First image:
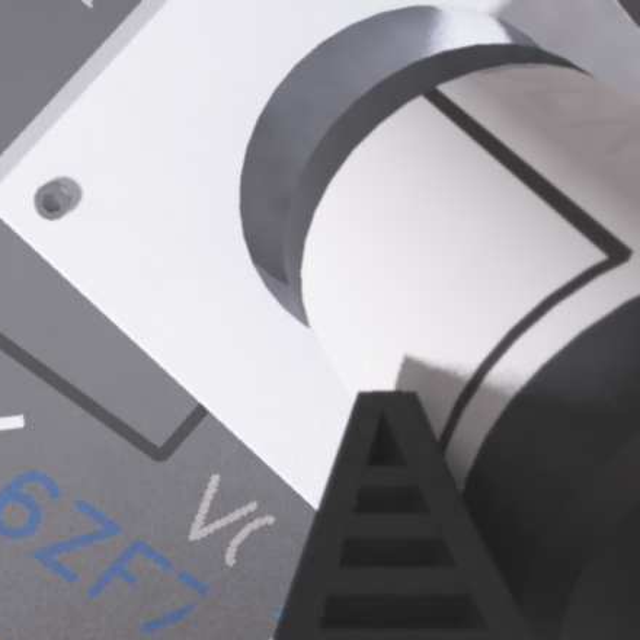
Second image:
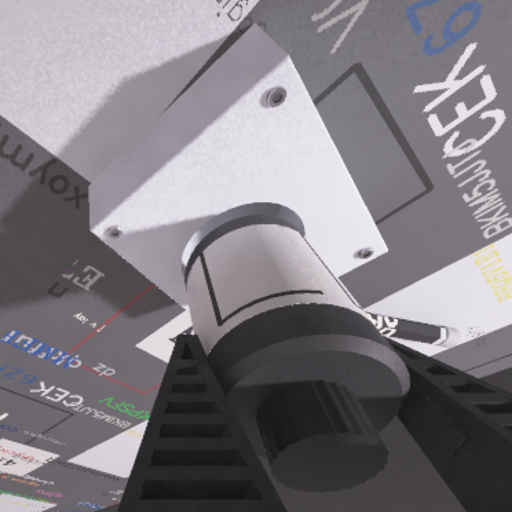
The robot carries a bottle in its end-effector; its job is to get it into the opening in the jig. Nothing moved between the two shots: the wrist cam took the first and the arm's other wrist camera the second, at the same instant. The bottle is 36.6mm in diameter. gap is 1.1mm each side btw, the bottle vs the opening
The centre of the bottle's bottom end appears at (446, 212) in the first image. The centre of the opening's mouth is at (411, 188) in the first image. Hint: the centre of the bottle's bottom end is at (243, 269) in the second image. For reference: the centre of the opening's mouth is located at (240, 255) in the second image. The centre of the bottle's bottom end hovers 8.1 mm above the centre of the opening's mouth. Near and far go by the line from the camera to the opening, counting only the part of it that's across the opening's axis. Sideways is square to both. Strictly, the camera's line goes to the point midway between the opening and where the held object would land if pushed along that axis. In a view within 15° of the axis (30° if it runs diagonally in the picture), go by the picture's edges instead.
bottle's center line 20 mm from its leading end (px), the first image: (532, 300)
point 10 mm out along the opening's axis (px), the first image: (438, 206)
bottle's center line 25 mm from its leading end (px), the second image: (263, 314)
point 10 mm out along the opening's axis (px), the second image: (249, 275)
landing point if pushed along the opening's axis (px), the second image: (237, 253)
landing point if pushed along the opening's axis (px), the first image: (424, 196)

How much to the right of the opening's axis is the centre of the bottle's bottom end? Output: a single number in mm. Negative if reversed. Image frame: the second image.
-0.8

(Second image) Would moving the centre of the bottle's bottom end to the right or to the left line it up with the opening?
right

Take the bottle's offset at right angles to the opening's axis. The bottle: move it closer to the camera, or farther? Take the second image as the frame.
Farther

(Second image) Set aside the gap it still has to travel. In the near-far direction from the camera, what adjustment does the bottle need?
Move it farther from the camera.

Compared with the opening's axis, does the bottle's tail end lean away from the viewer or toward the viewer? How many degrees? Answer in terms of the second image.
toward, 13.7°

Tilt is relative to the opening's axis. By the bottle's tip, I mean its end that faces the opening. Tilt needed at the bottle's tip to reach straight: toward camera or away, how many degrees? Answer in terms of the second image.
Toward, 13.7°
